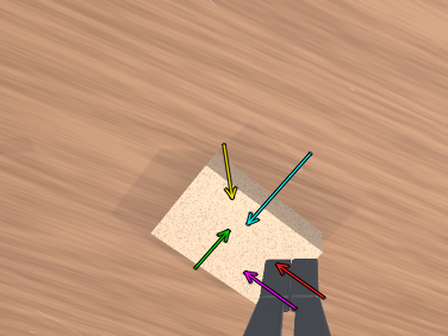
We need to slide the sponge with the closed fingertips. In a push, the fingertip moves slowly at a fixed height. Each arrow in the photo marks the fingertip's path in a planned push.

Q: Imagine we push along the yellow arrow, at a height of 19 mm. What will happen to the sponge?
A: It slides, and turns counterclockwise by about 15° (seen from above).
